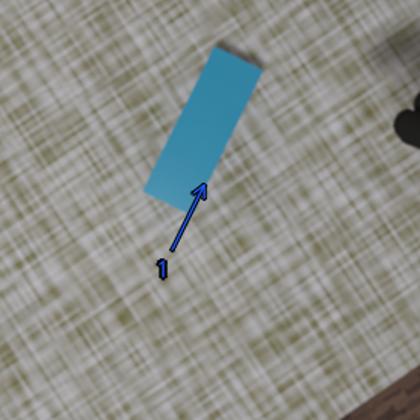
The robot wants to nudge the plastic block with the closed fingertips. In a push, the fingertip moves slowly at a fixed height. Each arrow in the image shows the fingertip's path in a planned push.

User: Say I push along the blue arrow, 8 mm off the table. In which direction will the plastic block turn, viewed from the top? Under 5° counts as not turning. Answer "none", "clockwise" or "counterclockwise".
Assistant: counterclockwise
